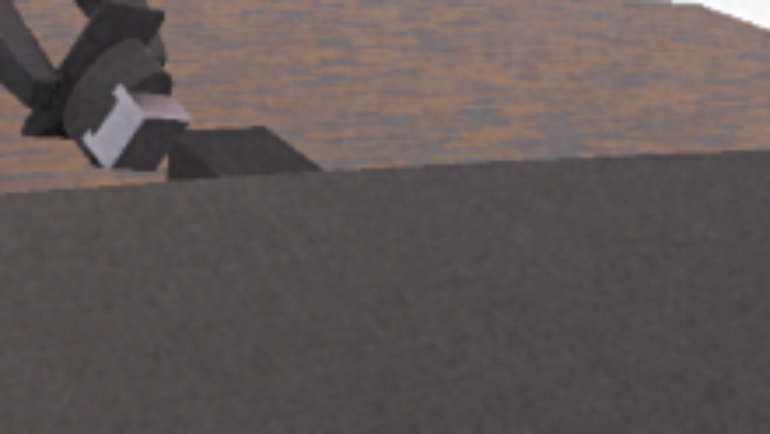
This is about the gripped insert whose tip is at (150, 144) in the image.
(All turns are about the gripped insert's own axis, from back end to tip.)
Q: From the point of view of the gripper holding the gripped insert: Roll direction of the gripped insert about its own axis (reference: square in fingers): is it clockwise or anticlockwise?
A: anticlockwise

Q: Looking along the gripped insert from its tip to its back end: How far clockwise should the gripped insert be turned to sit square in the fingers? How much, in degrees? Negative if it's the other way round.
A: -22.4

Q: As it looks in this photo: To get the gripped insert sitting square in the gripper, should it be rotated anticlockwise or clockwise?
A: anticlockwise

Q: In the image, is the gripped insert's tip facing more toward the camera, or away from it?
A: toward

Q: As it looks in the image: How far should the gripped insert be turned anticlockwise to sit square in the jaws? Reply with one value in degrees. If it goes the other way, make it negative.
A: +22.4
